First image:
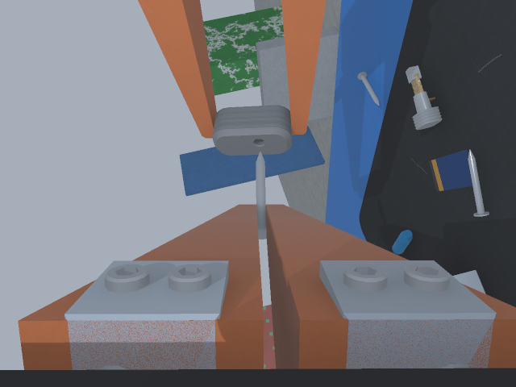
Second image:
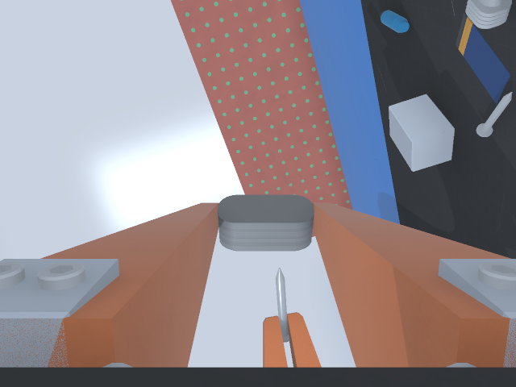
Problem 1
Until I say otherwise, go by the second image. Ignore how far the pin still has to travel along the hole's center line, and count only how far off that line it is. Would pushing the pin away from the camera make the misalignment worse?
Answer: No
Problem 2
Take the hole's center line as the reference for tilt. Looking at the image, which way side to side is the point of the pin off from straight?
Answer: Left
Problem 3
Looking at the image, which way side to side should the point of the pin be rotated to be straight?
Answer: Right
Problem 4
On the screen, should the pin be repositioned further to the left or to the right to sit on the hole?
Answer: It should be repositioned further to the left.
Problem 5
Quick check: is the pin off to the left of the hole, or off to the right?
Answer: It's off to the right.
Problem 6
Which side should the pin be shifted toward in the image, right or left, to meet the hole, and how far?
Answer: Left, 2 mm
